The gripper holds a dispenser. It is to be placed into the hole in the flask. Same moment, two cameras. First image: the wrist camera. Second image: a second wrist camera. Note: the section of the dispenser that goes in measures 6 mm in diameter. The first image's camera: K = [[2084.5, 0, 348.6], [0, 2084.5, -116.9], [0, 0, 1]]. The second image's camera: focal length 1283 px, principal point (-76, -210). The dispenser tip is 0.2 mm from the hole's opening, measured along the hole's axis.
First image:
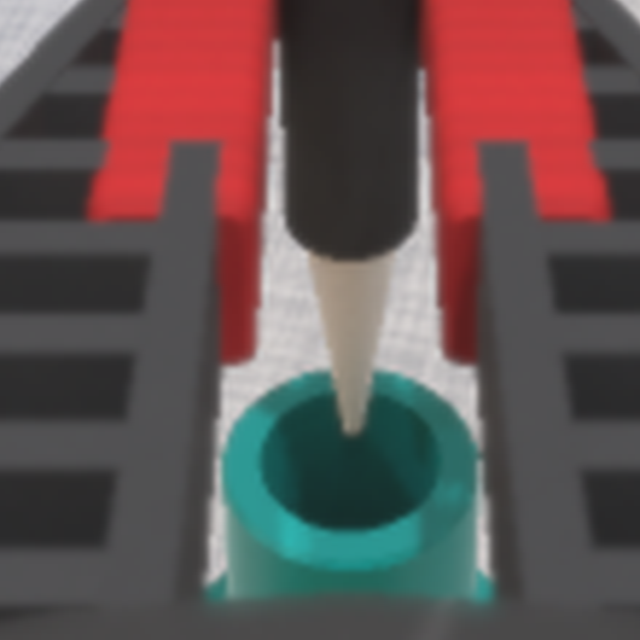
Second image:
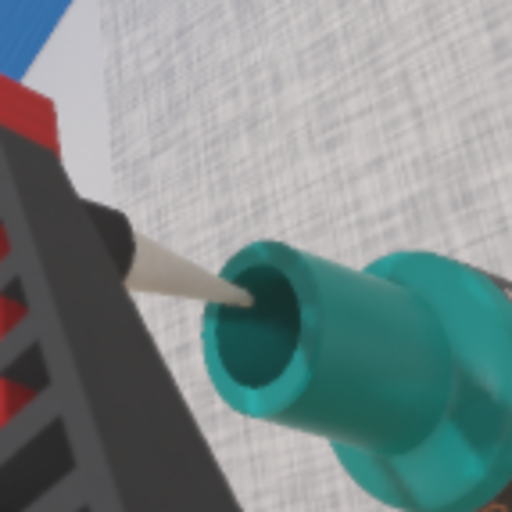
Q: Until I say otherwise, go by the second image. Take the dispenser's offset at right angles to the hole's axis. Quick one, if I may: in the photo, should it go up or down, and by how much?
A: Down, 2.0 mm

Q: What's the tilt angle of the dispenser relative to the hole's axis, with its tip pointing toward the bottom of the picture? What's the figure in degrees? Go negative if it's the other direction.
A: 0

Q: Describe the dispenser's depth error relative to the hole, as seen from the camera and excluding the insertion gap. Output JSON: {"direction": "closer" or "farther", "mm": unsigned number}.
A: {"direction": "farther", "mm": 1.6}

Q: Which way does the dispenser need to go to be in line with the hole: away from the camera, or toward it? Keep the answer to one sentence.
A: It needs to go toward the camera.
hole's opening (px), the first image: (350, 458)
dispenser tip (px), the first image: (353, 426)
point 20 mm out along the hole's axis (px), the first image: (347, 224)
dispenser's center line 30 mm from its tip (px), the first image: (349, 59)
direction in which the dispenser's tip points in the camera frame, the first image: [0.01, 0.83, 0.55]
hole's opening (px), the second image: (256, 325)
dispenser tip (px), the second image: (248, 300)
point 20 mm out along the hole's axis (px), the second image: (97, 272)
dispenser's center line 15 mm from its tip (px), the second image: (132, 261)
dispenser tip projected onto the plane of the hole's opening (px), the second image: (249, 300)
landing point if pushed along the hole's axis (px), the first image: (353, 427)
